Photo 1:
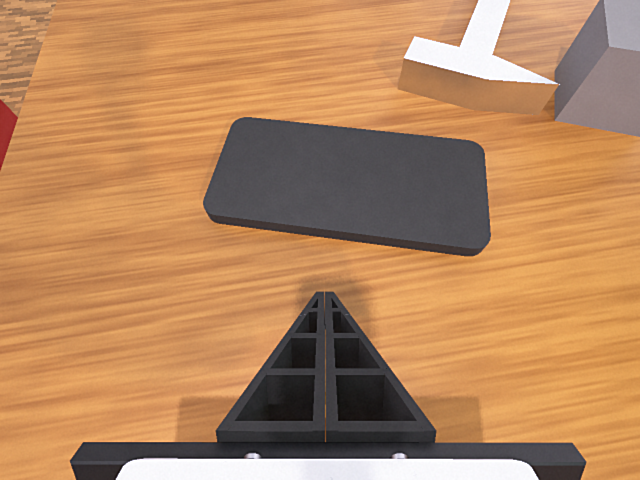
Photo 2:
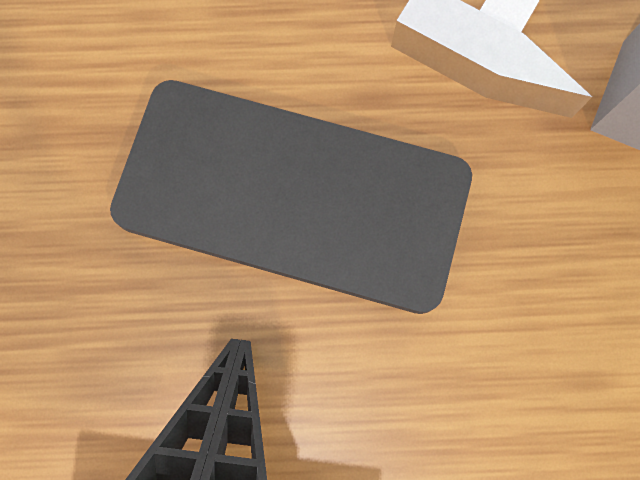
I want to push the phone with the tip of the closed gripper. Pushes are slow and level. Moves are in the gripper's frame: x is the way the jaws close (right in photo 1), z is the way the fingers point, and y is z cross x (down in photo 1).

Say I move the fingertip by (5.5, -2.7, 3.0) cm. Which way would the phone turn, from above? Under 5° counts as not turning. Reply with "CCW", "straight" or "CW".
CCW

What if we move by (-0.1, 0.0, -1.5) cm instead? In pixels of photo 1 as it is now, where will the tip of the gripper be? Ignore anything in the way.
(322, 313)
